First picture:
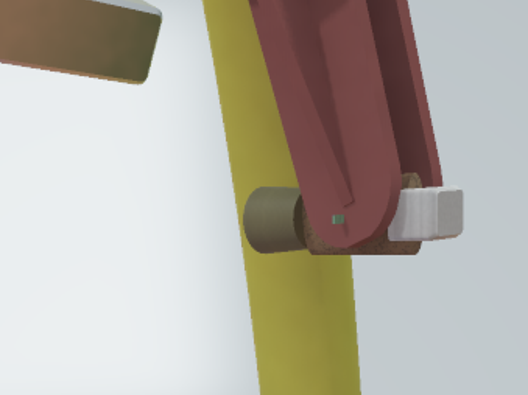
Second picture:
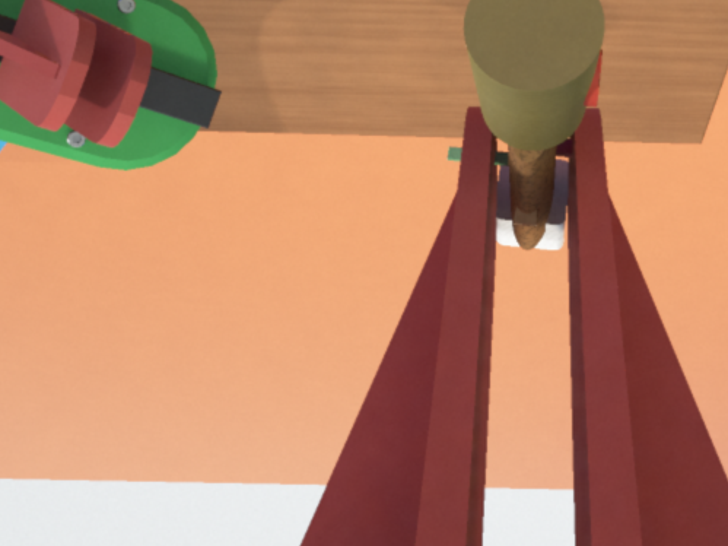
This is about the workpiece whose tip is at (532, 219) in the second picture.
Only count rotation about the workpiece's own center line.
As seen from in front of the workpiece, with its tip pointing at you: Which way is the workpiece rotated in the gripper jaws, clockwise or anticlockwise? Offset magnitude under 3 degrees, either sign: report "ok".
Anticlockwise

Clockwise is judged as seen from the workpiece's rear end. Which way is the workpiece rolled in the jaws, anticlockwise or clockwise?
Clockwise

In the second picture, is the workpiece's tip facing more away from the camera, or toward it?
Away

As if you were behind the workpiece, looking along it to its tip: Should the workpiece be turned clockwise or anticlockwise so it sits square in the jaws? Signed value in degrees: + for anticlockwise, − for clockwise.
5
